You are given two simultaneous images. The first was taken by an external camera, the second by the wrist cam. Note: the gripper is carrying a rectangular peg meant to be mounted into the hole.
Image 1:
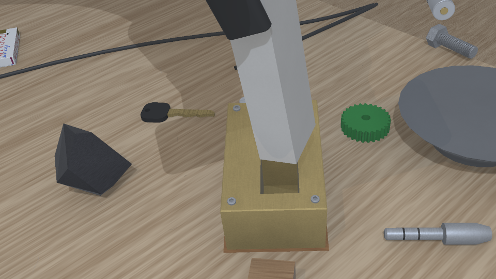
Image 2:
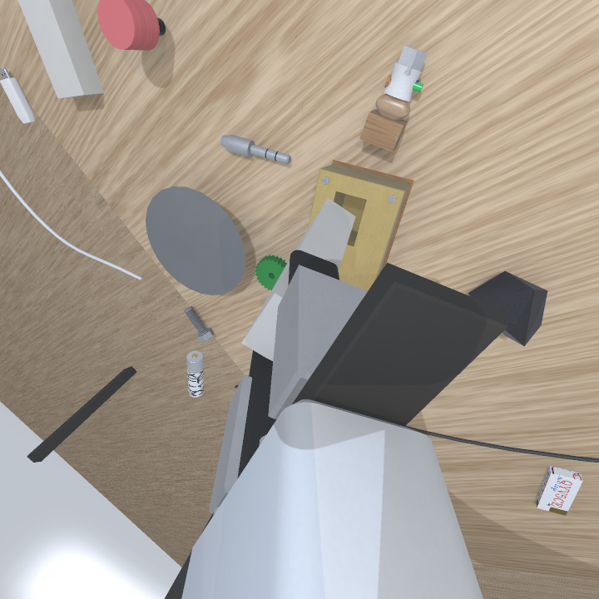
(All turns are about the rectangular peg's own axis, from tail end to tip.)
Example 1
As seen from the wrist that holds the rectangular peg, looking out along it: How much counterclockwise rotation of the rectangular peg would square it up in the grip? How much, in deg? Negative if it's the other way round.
6
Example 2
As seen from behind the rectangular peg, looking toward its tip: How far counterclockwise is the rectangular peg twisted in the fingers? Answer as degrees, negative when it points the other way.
-6
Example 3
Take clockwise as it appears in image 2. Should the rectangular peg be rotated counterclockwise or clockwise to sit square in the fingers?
Counterclockwise
